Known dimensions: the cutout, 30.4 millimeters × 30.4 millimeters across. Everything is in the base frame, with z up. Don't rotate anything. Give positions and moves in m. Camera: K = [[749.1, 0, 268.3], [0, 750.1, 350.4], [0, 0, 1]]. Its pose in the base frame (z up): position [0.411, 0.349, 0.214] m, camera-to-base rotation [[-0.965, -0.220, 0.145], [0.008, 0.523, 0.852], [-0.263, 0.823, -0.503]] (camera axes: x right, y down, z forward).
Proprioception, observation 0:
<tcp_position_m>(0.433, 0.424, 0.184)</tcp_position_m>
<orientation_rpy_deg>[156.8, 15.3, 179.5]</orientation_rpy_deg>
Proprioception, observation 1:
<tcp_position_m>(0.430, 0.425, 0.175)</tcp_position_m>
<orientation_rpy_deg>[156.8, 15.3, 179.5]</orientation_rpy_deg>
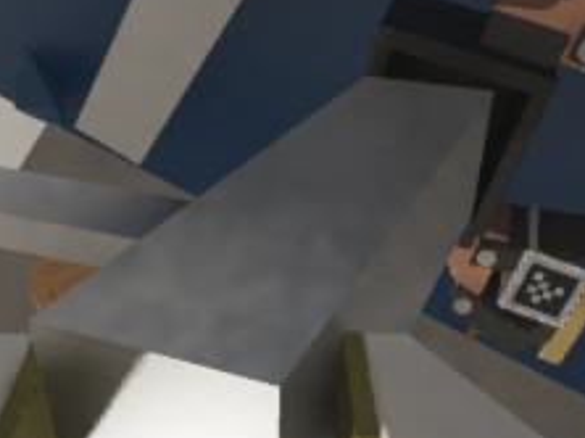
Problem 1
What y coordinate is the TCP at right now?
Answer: 0.425 m

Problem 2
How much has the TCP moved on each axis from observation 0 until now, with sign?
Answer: (-0.003, 0.001, -0.009)

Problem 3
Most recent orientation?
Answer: [156.8, 15.3, 179.5]

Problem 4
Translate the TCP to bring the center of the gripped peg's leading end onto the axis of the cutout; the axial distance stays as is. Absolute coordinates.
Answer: (0.427, 0.424, 0.175)
